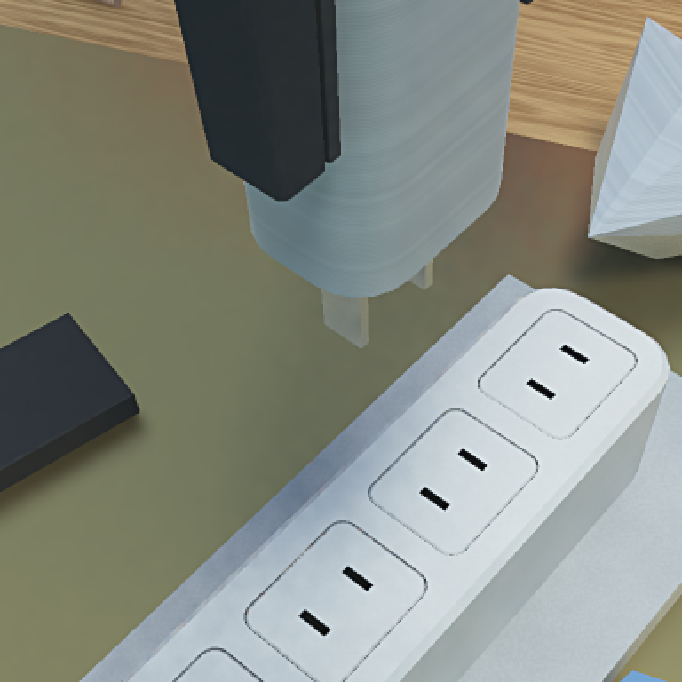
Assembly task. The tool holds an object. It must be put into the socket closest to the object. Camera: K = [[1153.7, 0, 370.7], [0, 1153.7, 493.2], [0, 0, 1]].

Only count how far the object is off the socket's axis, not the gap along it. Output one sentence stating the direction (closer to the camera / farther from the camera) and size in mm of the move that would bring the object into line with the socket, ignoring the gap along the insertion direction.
Move it 2.6 mm farther from the camera.
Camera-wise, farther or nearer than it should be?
Nearer
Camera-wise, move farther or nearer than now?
Farther
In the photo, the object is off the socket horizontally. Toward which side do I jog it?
The left side
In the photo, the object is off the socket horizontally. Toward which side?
The right side
